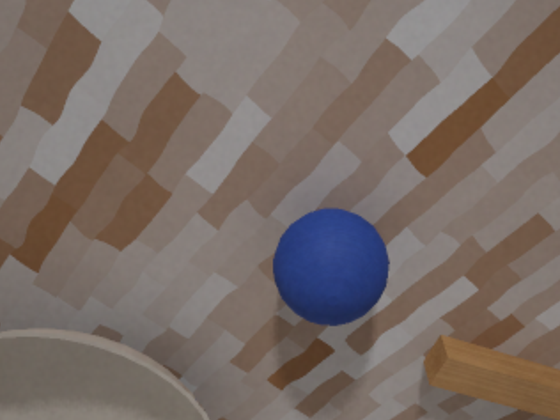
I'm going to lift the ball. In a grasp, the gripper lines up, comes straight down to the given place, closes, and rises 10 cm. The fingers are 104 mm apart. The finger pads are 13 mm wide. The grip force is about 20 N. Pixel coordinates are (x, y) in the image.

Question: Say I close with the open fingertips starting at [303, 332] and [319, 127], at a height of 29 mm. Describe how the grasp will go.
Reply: It's held firmly, and lifts cleanly.
